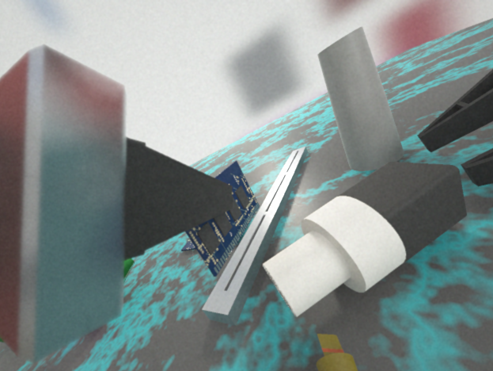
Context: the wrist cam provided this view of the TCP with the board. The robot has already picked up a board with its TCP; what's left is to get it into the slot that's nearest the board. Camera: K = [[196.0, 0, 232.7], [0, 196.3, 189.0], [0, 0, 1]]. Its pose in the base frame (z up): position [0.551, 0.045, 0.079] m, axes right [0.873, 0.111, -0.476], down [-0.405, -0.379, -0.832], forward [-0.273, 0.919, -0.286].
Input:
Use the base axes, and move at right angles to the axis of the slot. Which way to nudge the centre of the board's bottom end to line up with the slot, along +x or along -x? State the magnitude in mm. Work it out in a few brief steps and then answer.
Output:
Move right ≈ 0.2 mm, along [0.93, 0.36, 0.00]
Move farther from the camera ≈ 4.3 mm, along [-0.36, 0.93, 0.00]
x: 0.2 × 0.93 + 4.3 × -0.36 = -1.4 mm
Answer: -x, 1.4 mm

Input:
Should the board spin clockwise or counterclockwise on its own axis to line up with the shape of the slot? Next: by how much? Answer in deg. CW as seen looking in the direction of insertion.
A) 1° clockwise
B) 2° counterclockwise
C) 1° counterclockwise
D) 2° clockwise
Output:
D

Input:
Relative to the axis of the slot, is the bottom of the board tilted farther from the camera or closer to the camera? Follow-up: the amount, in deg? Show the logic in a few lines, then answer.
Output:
Bottom at [241, 234]
10 mm back along its center line: [234, 221]
If it were straight, that would be at [234, 221]
The difference has a component of 0.3 px farther from the camera
At about 0.7 px/mm, that's 0.3 / 0.7 = 0.4 mm
Its rear end leans asin(0.4 / 10) = 2° that way, so its bottom points closer to the camera
Answer: closer, 2°

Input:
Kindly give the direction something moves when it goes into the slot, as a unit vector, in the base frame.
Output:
[0.00, 0.00, -1.00]

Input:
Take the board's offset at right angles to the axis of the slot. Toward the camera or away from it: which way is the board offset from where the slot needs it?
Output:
Toward

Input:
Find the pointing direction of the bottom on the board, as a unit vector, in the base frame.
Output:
[-0.01, -0.05, -1.00]

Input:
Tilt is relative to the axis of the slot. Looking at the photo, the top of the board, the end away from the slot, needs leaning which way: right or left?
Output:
left

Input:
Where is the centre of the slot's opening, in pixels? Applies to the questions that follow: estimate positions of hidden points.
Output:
[248, 245]

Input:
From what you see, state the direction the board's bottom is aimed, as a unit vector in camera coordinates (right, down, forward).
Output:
[0.46, 0.86, 0.24]

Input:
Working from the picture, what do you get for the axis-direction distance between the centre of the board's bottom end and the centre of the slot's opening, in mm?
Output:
11.6 mm

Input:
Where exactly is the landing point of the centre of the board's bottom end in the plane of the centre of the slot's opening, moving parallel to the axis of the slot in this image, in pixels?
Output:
[250, 248]

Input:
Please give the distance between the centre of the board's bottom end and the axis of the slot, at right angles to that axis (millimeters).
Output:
4.3 mm
